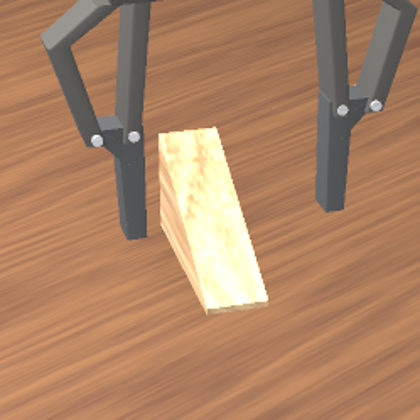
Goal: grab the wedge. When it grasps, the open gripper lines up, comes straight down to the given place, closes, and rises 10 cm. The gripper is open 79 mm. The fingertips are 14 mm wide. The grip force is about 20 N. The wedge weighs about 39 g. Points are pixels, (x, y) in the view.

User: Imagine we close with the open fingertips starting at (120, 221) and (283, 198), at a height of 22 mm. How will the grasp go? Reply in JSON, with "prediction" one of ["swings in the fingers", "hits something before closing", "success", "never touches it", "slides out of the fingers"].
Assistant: {"prediction": "success"}
